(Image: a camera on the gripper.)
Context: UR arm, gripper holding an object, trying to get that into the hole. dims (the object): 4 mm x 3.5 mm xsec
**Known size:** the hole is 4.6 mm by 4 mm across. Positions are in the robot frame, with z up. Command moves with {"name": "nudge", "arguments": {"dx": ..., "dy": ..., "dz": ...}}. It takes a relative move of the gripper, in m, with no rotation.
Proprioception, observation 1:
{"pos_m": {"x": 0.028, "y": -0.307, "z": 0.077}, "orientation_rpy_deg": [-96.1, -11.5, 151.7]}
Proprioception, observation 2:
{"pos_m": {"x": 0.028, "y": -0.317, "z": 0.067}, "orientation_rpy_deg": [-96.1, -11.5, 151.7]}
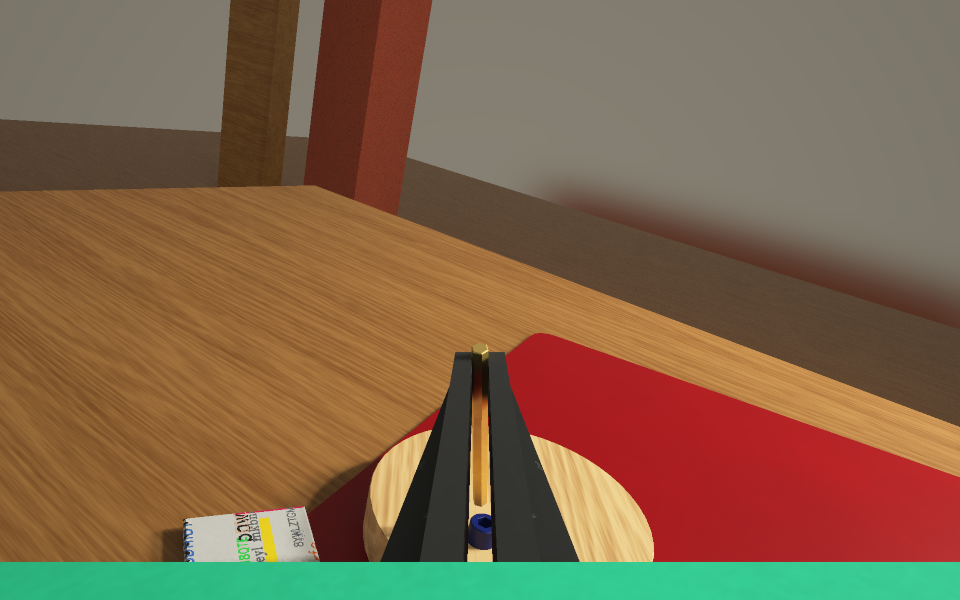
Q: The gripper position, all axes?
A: {"x": 0.028, "y": -0.317, "z": 0.067}

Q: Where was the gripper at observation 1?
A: {"x": 0.028, "y": -0.307, "z": 0.077}

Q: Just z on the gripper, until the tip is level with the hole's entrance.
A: {"name": "nudge", "arguments": {"dx": 0.000, "dy": 0.000, "dz": -0.005}}
